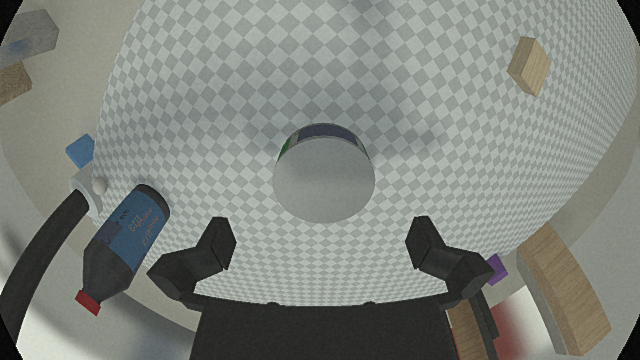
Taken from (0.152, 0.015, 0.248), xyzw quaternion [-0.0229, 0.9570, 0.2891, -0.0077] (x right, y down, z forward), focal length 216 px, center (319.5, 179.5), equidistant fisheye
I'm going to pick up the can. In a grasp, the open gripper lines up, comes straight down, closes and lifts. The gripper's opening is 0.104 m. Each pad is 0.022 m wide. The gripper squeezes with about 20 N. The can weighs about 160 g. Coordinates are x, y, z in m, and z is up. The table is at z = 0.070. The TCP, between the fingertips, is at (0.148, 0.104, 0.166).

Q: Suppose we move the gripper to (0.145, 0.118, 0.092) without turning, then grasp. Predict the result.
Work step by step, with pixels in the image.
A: Open fingertips: (263, 179) and (380, 179)
Their height above the table: 0.022 m
Way in: clear.
The fingers overlap it by 0.013 m from their tips.
Width at the pads: 0.084 m
Once gripped, the pads press on it head-on.
Weight: about 160 g
Center of mass: (323, 175), 0.002 m horizontally from the middle of where it's gripped
The pads can hold that.
Answer: It's held firmly, and lifts cleanly.

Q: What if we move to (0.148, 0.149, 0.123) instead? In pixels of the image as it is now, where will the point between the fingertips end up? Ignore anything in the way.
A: (317, 230)

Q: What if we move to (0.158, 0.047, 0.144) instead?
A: (305, 118)

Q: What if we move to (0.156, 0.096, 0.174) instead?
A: (305, 232)

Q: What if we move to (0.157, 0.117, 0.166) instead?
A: (303, 245)

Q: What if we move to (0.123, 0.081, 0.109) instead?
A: (355, 150)

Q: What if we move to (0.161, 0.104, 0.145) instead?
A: (299, 207)

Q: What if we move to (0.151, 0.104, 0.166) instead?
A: (315, 232)

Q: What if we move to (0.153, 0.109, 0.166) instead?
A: (310, 238)
